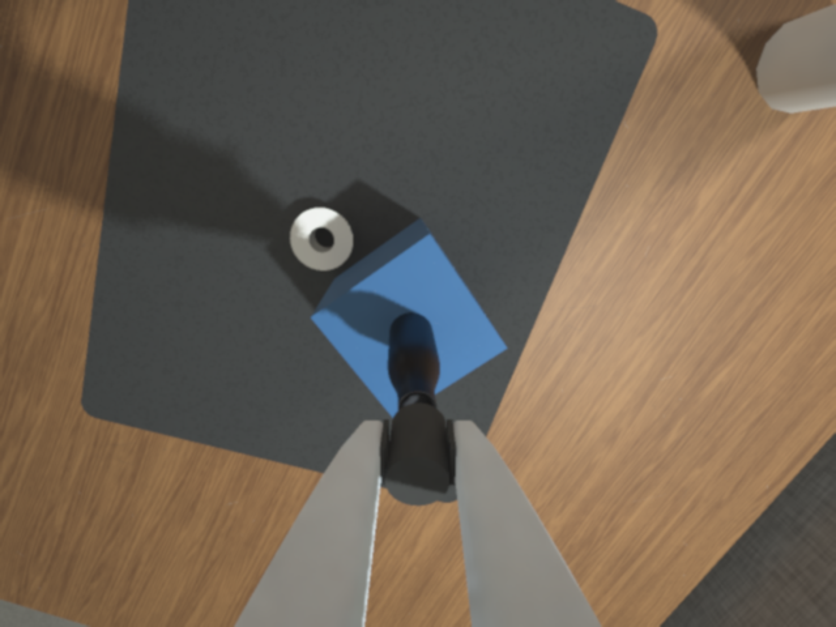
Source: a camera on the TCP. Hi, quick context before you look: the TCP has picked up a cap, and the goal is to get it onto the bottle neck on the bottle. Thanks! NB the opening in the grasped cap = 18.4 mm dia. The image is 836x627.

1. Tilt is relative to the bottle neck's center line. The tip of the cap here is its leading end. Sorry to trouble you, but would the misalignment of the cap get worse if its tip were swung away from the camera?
No
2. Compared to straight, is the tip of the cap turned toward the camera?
Yes
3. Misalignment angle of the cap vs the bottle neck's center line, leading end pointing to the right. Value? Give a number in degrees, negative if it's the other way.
4
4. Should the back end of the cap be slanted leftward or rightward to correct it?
It should be slanted rightward.
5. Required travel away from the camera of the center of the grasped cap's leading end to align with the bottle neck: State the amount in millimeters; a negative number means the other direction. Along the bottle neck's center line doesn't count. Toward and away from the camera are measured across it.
0.0
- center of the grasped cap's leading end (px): (418, 425)
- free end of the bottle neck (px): (417, 409)
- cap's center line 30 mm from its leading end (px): (417, 481)
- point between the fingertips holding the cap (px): (417, 436)
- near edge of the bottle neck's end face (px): (415, 391)
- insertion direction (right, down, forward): [-0.04, -0.30, 0.95]
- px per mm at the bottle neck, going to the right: 2.3
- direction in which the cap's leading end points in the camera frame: [0.02, -0.41, 0.91]
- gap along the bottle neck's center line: 12.5 mm
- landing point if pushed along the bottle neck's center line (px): (417, 409)
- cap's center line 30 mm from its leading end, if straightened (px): (422, 472)
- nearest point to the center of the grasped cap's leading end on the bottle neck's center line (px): (418, 425)
